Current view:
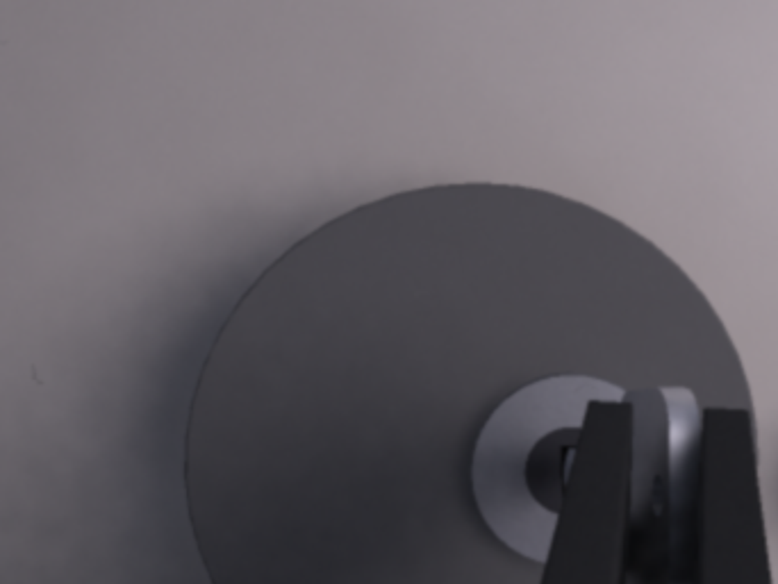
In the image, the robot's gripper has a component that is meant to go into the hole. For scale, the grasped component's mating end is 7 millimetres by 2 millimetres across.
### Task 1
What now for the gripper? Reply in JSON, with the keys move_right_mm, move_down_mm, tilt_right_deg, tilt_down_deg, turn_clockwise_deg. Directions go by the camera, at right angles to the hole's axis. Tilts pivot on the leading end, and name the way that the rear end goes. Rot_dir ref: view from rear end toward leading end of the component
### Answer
{"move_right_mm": 0.0, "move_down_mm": 0.6, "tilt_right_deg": -10, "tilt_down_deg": 12, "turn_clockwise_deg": -3}
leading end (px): (571, 474)
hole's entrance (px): (570, 471)
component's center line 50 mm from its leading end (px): (677, 495)
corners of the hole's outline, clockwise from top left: (560, 445), (579, 444), (579, 496), (561, 497)
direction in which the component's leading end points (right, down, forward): [-0.29, 0.11, 0.95]
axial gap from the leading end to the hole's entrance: 3.8 mm
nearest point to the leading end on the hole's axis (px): (571, 478)
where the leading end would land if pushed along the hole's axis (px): (570, 467)
